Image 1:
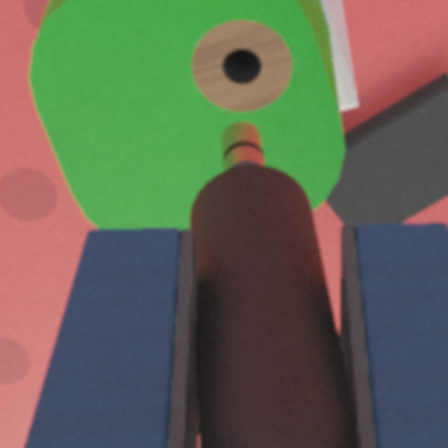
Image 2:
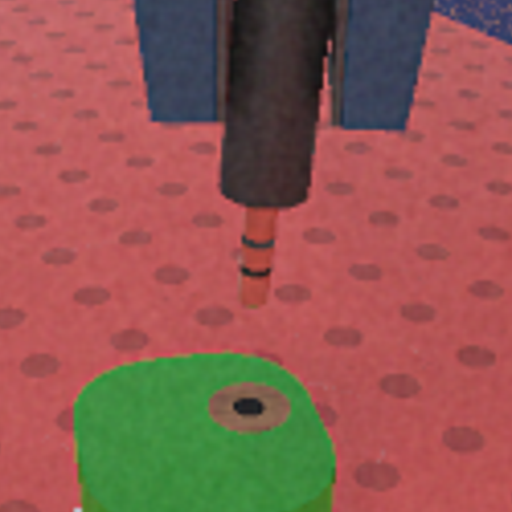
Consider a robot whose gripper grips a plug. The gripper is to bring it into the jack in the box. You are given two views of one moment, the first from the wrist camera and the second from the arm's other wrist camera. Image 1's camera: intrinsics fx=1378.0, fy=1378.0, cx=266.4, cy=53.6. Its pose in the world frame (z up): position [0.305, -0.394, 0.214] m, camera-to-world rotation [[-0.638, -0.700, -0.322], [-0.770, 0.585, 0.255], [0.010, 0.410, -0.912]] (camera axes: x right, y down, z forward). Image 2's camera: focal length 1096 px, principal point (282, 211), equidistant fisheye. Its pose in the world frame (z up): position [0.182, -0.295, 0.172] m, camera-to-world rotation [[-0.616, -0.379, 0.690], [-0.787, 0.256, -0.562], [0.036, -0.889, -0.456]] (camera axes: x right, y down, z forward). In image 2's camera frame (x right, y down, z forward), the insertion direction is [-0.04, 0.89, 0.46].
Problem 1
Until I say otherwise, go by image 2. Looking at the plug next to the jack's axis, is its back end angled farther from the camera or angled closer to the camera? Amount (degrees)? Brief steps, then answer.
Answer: If it were straight, the plug would be seen about 58° from end-on
It's seen about 59° from end-on
Its back end leans 59 - 58 = 1° farther from the camera, so its tip points closer to the camera
=> 1 degree farther

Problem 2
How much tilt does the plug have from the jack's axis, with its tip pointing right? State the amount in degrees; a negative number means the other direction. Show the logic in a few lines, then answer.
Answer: Tip at (251, 302)
30 mm back along its center line: (279, 44)
If it were straight, that would be at (259, 44)
The difference has a component of 20.0 px right
At about 10.19 px/mm, that's 20.0 / 10.19 = 2.0 mm
Its back end leans asin(2.0 / 30) = 4° that way, so its tip points left
=> -4
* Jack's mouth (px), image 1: (242, 66)
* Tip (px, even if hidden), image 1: (240, 136)
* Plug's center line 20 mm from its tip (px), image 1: (256, 260)
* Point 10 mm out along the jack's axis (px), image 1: (241, 113)
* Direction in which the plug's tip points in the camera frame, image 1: [-0.07, -0.40, 0.91]
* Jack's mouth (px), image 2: (249, 407)
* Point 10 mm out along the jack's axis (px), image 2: (250, 337)
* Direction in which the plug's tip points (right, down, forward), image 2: [-0.10, 0.89, 0.45]
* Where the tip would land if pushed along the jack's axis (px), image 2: (249, 407)
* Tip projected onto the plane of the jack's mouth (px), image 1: (242, 66)
